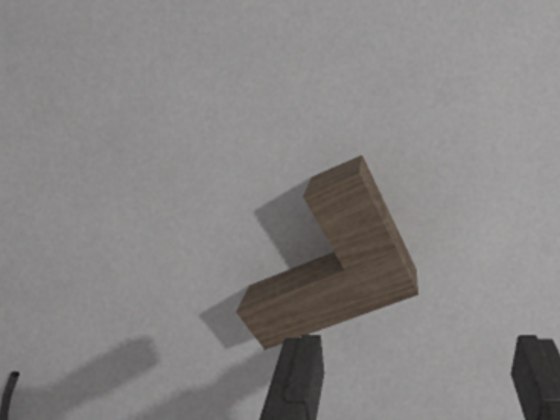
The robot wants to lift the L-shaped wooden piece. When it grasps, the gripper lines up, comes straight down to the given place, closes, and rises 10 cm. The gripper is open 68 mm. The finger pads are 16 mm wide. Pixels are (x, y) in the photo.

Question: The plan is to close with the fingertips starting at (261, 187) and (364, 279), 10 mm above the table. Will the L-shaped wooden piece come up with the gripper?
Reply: No.
